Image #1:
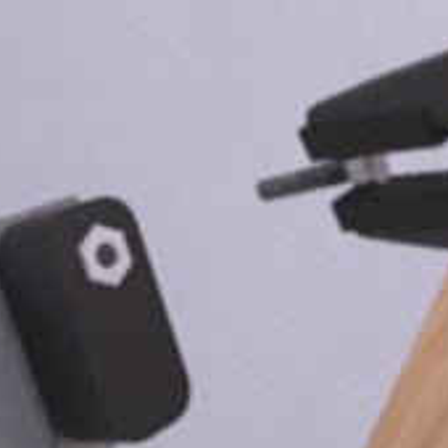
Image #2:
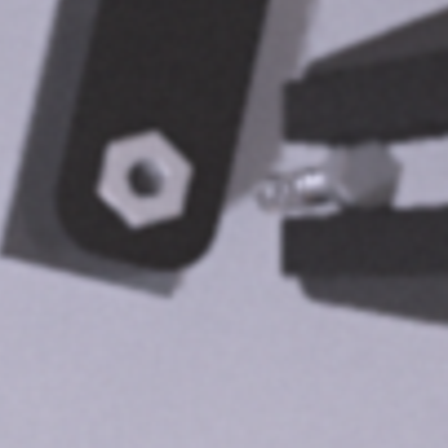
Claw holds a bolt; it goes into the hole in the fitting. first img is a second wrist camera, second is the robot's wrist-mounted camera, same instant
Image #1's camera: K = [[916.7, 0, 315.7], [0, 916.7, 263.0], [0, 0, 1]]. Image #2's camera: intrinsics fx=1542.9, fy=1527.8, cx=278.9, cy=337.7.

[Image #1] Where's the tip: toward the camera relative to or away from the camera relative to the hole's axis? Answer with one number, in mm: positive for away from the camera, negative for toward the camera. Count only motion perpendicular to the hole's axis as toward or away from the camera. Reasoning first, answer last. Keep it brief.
Image #1: tip at (263, 190), hole at (107, 255)
Image #2: tip at (270, 195), hole at (147, 178)
Let g be the gap along the axis, d the offset away from image #1's camera, and s the offset downward in image #1
s ≈ -5.6 mm
In image #1 it looks 27.1 mm out along the axis: 0.62 g + 0.78 d + 0.02 s = 27.1
In image #2 it looks 11.7 mm out along the axis: 0.31 g - 0.76 d + 0.57 s = 11.7
Solving: g = 45.3 mm, d = -1.1 mm
=> -1.1
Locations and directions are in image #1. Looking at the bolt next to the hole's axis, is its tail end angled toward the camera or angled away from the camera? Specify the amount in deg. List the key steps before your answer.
If it were straight, the bolt would be seen about 48° from end-on
It's seen about 48° from end-on
Its tail end leans 48 - 48 = 0°
=> 0°
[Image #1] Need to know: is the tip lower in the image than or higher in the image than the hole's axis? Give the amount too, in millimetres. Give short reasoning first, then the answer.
Tip at (263, 190), hole at (107, 255)
Gap along the axis ≈ 45.2 mm
Pushed straight in, it lands at (97, 229)
Its miss has a component of 28.1 px up in the image
Scale that way ≈ 5.04 px/mm
Offset = 28.1 / 5.04 = 5.6 mm
=> higher, 5.6 mm
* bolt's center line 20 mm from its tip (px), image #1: (358, 168)
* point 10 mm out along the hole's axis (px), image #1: (139, 249)
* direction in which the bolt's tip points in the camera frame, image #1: [-0.77, 0.12, 0.63]
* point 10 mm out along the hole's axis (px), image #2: (171, 171)
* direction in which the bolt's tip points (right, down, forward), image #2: [-0.38, -0.01, 0.92]
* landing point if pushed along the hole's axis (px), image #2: (140, 220)
